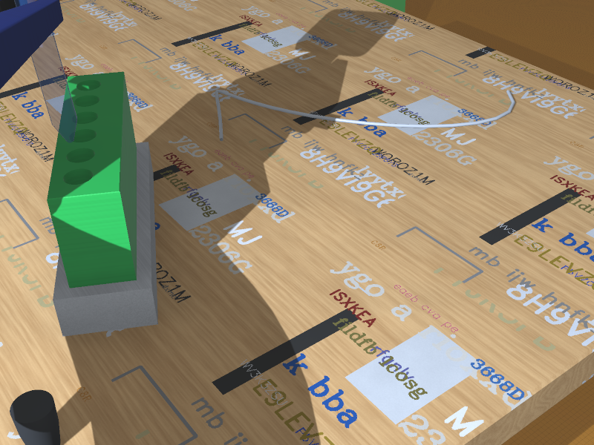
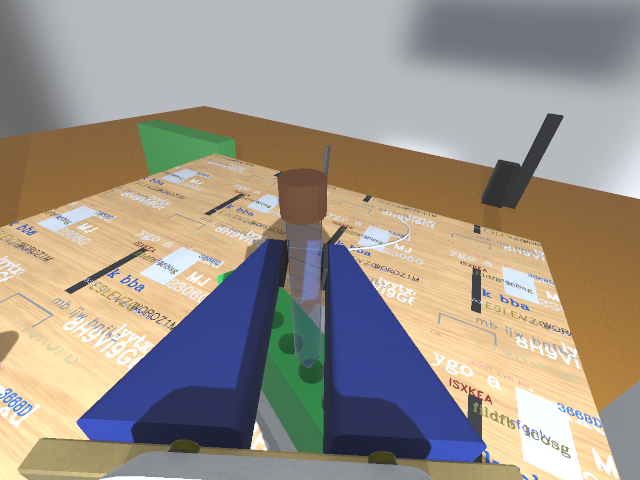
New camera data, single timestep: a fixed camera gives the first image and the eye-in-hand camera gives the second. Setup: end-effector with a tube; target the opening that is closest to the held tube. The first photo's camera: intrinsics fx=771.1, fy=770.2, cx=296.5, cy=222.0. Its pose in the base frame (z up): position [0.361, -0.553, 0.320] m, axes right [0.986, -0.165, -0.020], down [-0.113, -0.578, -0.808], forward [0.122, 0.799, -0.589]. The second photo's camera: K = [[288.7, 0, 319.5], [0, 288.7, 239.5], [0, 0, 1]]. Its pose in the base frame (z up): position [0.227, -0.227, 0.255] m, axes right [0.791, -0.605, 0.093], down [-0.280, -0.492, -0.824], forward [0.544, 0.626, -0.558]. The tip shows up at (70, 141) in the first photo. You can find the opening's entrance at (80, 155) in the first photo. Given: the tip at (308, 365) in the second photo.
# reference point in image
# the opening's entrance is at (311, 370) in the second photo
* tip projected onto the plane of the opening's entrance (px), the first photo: (73, 156)
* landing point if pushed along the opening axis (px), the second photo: (307, 374)
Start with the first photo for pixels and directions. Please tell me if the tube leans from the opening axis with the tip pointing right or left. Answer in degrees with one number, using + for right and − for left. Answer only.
3
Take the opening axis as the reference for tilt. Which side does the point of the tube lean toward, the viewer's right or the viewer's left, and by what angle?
The viewer's right, 3°
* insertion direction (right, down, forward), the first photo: [0.02, 0.81, 0.59]
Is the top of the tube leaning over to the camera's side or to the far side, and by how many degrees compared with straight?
To the far side, 4 degrees.
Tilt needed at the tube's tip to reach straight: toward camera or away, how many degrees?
Away, 4°
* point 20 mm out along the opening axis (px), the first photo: (73, 124)
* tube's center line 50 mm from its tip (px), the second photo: (306, 304)
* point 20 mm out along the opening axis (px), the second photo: (314, 350)
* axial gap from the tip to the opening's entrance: 10.2 mm
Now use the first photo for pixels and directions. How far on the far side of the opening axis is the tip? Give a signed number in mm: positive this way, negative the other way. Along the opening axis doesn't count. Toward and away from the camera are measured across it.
-0.2
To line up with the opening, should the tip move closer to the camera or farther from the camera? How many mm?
farther, 0.2 mm
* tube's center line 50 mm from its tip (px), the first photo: (46, 58)
